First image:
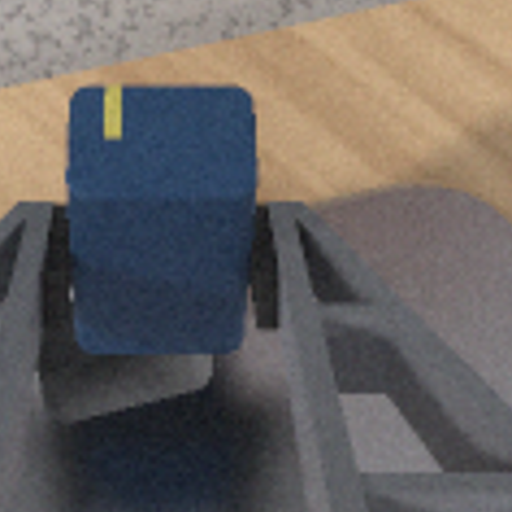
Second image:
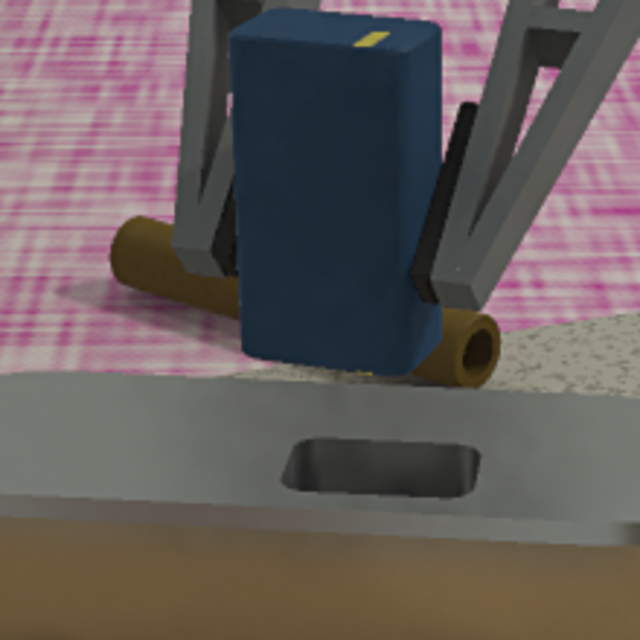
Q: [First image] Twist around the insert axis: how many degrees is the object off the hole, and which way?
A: 14°, clockwise
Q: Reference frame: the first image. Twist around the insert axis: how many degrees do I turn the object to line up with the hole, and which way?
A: 14°, counterclockwise
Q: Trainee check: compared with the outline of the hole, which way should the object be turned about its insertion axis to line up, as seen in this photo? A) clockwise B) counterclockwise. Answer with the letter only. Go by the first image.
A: B
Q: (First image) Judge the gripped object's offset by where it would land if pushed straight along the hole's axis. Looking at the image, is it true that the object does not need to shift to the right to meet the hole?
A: Yes
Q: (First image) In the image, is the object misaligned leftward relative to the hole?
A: No
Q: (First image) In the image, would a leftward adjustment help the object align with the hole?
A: Yes
